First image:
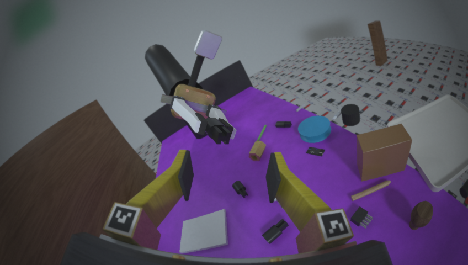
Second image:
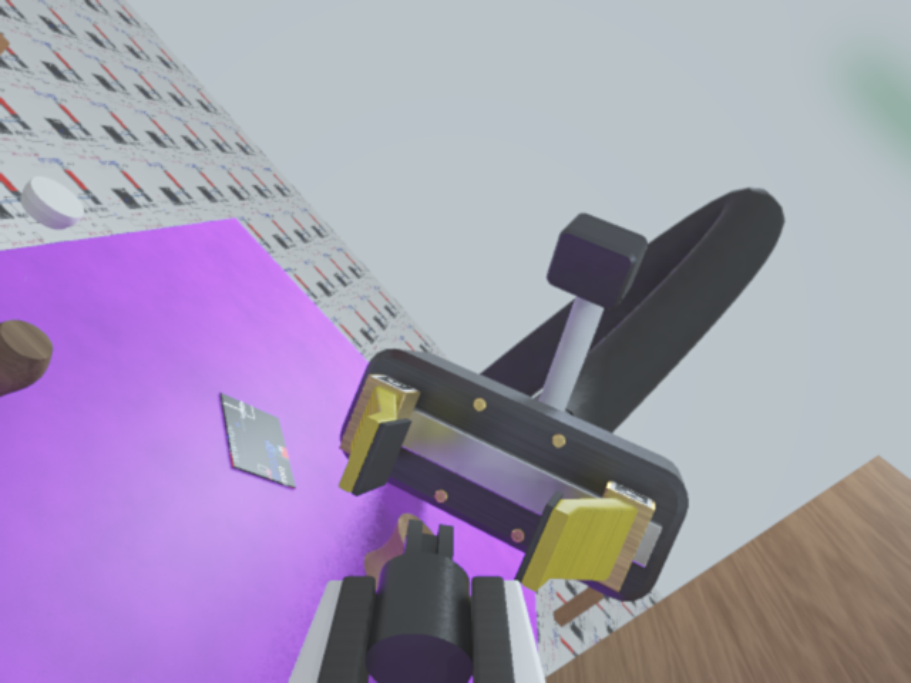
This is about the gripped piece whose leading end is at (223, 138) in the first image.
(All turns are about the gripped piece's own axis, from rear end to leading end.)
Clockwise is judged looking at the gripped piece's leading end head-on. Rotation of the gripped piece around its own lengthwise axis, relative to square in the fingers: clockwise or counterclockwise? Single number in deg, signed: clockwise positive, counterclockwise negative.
-10
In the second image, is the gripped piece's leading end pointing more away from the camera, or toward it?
Away
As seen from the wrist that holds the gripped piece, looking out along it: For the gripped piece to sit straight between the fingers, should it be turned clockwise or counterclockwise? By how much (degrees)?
Counterclockwise, 10 degrees
